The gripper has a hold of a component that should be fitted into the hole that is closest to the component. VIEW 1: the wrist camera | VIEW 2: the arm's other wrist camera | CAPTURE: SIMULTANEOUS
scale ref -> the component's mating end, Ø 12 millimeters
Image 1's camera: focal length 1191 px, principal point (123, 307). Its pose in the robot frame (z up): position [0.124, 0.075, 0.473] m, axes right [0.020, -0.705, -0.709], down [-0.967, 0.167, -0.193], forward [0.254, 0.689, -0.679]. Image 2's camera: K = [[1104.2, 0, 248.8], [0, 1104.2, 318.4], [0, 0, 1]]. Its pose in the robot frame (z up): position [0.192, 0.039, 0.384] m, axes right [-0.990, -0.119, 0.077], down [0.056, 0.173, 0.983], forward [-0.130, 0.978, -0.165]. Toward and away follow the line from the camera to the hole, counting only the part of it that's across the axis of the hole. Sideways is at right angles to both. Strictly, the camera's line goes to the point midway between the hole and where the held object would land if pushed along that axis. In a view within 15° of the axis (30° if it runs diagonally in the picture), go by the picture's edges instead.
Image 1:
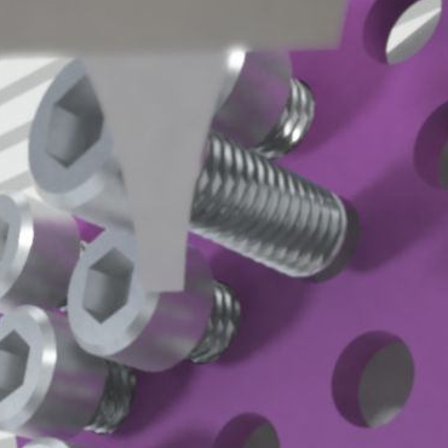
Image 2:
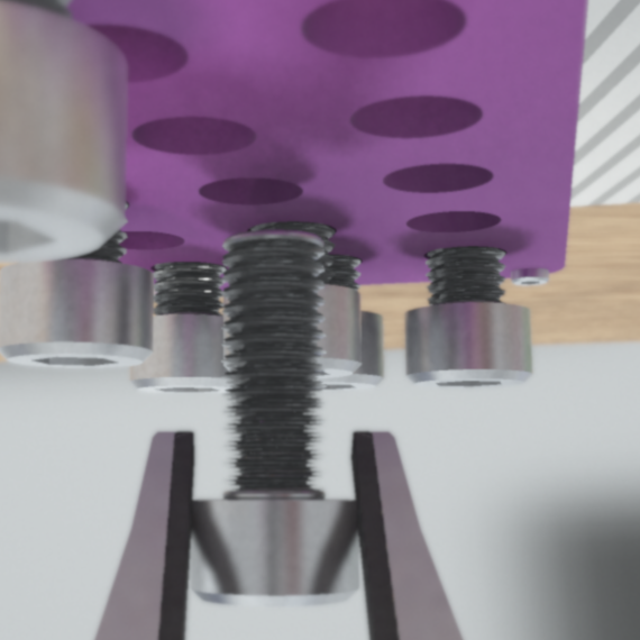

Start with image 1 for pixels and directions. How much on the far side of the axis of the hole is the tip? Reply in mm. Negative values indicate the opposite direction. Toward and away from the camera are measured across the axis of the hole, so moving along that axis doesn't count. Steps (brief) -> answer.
Image 1: tip at (311, 234), hole at (322, 239)
Image 2: tip at (273, 240), hole at (250, 191)
Let g be the gap along the axis, d the offset away from image 1's camera, and s the offset downward in image 1
s ≈ 0.0 mm
In image 1 it looks 1.5 mm out along the axis: 0.68 g + 0.73 d = 1.5
In image 2 it looks 5.5 mm out along the axis: 0.97 g + 0.2 d + 0.16 s = 5.5
Solving: g = 6.5 mm, d = -4.0 mm
Answer: -4.0
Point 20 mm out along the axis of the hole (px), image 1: (221, 190)
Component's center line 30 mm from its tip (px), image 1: (143, 153)
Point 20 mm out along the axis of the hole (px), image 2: (250, 360)
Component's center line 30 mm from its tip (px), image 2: (274, 506)
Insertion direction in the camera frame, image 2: [0.00, -0.99, 0.15]
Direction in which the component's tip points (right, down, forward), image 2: [0.00, -0.99, 0.15]
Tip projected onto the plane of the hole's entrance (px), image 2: (273, 184)
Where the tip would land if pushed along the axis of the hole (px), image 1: (343, 248)
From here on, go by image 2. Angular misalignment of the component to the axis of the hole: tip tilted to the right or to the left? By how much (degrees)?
0°
